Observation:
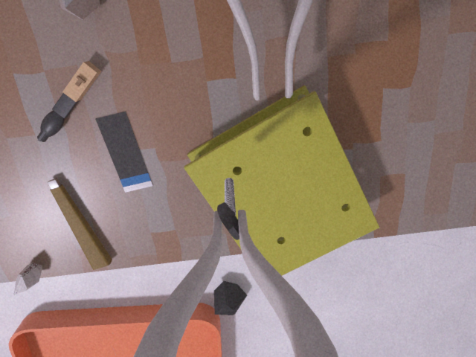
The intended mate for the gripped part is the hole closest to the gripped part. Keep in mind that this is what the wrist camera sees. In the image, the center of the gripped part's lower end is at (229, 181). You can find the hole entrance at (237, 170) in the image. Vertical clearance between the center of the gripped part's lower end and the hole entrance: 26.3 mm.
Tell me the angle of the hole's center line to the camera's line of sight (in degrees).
22.0°
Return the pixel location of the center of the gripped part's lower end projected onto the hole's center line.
(239, 189)
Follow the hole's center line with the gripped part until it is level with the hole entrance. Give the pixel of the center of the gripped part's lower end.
(227, 164)
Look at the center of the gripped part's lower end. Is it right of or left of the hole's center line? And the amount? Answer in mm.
Left, 5.3 mm
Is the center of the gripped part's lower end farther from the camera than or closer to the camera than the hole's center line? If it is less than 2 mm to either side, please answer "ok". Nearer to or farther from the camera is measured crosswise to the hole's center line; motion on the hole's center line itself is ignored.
Closer
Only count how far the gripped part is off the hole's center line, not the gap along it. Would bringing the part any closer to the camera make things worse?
Yes
